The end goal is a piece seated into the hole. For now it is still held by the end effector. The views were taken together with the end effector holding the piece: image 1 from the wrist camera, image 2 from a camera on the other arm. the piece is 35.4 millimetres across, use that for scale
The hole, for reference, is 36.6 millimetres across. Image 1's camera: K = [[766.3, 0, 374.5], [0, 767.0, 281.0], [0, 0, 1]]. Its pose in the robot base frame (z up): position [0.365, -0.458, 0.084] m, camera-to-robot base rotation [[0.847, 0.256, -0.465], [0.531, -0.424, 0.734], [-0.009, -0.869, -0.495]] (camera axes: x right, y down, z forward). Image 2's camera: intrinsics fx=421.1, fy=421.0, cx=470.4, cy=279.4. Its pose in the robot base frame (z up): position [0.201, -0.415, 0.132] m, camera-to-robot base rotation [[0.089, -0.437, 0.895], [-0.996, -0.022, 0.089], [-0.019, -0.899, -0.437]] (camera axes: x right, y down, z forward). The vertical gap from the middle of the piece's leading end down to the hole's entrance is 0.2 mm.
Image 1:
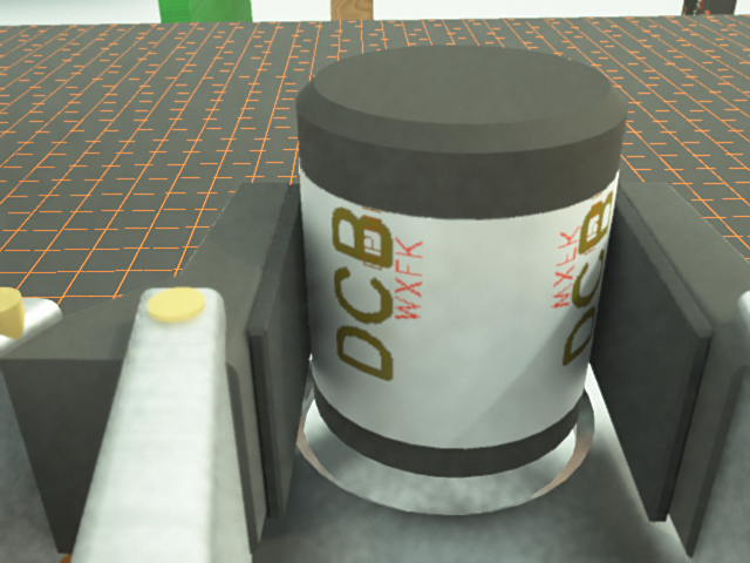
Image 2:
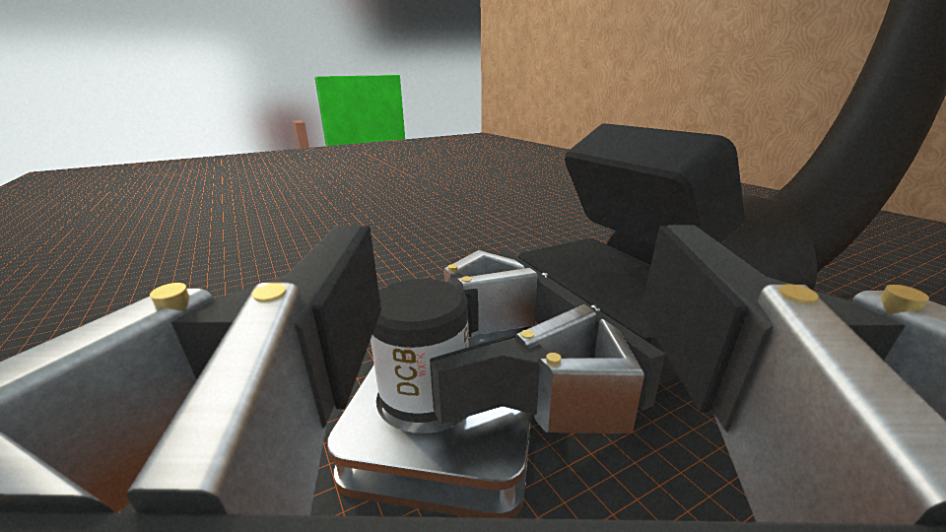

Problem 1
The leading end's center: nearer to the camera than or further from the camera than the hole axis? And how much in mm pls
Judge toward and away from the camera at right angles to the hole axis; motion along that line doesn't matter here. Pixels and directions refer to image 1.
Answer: further, 1.0 mm

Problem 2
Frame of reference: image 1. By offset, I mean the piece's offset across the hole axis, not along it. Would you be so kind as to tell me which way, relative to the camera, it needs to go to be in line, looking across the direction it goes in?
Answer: Toward the camera
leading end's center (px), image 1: [445, 394]
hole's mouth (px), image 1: [439, 400]
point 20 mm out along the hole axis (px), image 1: [444, 269]
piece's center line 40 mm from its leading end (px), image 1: [458, 102]
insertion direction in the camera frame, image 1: [0.01, 0.87, 0.49]
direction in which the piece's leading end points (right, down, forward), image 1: [0.01, 0.87, 0.49]
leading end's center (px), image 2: [425, 393]
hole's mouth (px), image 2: [428, 394]
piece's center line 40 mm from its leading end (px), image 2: [417, 304]
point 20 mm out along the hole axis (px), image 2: [424, 352]
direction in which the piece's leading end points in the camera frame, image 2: [0.02, 0.90, 0.44]
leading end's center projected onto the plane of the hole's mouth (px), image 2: [425, 393]
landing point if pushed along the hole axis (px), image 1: [445, 395]

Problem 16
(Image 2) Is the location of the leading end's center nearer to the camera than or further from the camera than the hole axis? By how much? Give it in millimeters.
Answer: further, 0.6 mm
